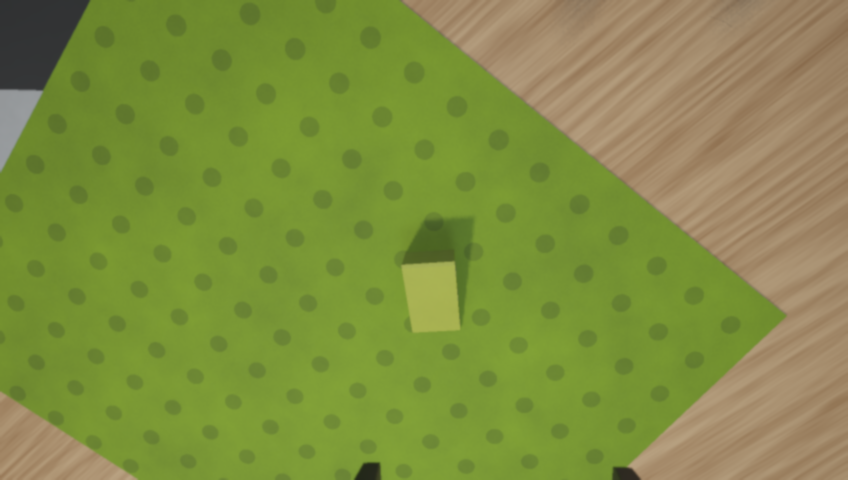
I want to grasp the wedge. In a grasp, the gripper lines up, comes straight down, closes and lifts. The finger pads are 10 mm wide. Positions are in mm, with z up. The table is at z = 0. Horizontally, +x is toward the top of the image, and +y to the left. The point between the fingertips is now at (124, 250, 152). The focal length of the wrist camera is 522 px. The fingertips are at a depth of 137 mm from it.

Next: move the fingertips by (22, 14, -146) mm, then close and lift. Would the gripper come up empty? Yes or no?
Yes

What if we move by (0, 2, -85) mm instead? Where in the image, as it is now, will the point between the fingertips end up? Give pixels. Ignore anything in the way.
(473, 336)

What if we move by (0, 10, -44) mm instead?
(456, 387)

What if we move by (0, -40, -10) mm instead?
(639, 458)
